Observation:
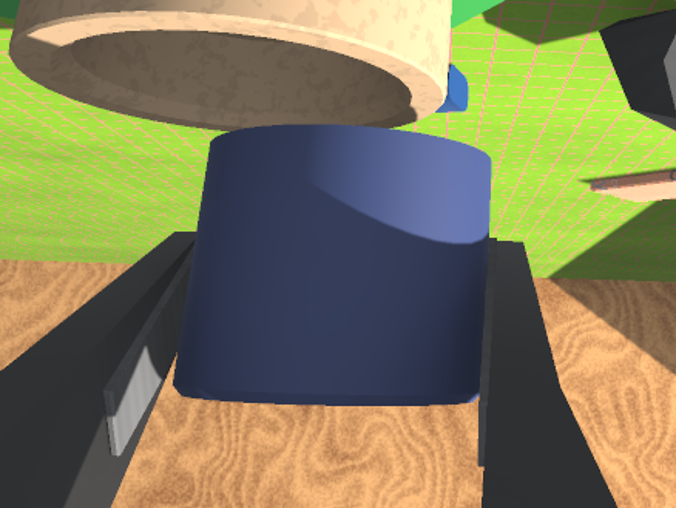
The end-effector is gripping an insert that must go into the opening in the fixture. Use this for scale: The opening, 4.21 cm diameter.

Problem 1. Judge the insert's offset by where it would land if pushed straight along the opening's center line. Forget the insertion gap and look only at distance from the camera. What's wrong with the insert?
Too far from the camera.
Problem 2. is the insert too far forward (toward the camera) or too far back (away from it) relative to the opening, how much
too far back, 5.5 mm
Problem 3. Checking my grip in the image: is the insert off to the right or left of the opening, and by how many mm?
Right, 16.3 mm
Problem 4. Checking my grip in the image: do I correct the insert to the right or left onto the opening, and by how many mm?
Left, 16.3 mm
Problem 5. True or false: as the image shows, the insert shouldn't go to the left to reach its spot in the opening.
False
